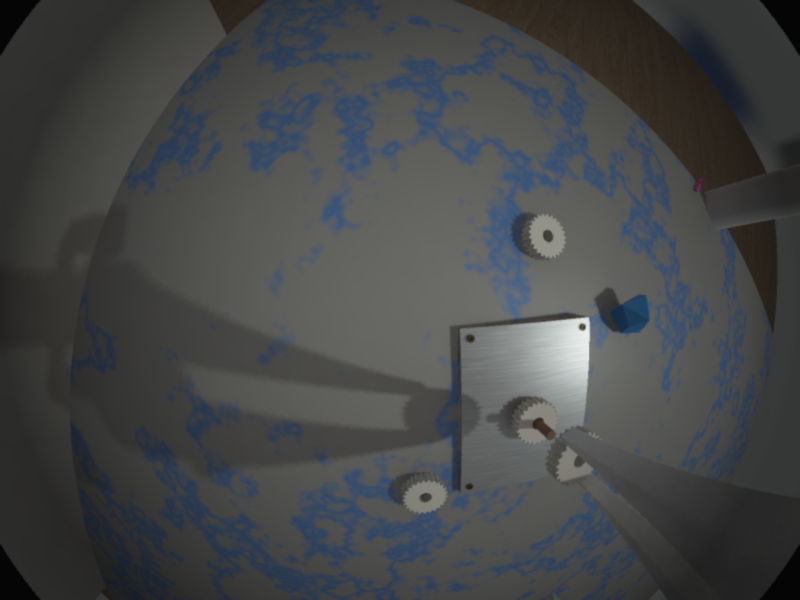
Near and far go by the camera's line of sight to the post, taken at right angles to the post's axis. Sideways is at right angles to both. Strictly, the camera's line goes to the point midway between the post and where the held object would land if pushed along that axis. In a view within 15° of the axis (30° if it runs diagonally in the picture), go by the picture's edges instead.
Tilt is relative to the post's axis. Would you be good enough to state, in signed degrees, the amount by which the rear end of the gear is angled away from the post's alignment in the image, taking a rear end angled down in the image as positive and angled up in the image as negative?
-5°

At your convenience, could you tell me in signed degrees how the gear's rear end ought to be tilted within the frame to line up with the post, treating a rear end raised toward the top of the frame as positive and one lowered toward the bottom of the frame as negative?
-5°
